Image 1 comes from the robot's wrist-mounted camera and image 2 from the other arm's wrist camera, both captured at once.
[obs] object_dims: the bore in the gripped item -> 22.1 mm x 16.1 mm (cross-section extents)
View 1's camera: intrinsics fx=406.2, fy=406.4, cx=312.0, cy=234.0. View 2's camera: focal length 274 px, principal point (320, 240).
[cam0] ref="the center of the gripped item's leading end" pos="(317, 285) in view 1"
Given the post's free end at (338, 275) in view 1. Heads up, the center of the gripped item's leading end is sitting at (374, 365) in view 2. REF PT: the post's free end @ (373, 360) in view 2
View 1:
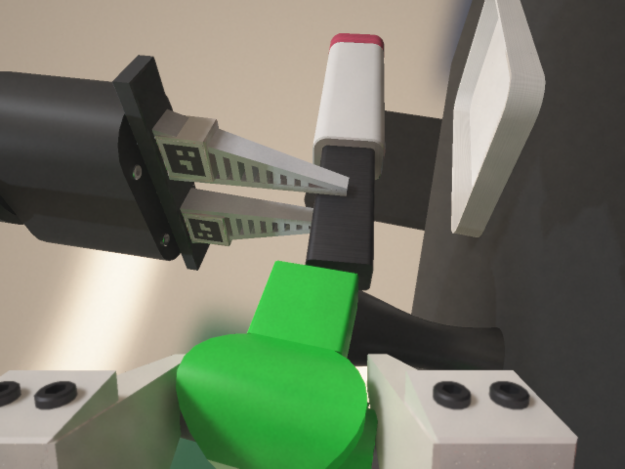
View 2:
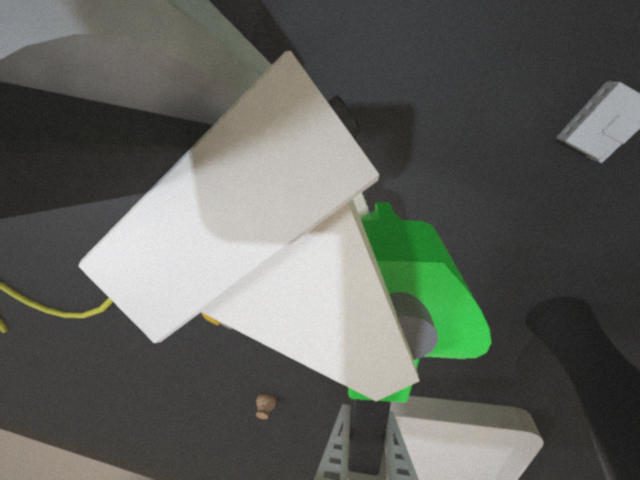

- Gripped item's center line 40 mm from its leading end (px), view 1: (277, 420)
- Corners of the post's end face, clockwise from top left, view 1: (305, 258), (374, 264), (369, 291), (305, 285)
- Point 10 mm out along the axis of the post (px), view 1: (336, 303)
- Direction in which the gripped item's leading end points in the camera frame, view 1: [0.25, -0.73, 0.63]
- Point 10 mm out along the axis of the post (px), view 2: (375, 340)
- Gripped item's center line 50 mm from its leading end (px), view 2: (391, 249)
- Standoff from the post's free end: 4.0 mm
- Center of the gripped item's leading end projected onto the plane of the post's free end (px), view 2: (373, 373)
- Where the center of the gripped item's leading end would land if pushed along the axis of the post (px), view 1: (318, 274)
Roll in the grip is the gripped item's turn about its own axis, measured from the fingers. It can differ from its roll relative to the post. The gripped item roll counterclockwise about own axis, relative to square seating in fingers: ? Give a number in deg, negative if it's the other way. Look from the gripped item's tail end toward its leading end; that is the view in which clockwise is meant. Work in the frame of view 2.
3
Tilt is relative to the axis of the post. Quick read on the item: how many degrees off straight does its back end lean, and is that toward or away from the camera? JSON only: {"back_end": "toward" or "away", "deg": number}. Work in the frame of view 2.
{"back_end": "toward", "deg": 8}
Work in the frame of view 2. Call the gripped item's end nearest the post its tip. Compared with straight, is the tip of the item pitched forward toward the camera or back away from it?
The tip is pitched back away from the camera.
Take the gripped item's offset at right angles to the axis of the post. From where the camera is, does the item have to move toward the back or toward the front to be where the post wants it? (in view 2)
back
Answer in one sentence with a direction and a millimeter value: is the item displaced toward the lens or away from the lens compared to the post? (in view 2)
It is displaced 6.0 mm toward the lens.
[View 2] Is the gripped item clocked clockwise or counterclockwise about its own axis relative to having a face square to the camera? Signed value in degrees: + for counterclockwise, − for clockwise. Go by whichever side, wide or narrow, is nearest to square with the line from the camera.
12
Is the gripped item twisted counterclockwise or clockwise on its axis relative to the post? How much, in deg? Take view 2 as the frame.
Counterclockwise, 3°
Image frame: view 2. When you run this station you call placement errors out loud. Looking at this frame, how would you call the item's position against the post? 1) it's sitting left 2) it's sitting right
2
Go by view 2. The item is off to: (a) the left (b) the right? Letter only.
b
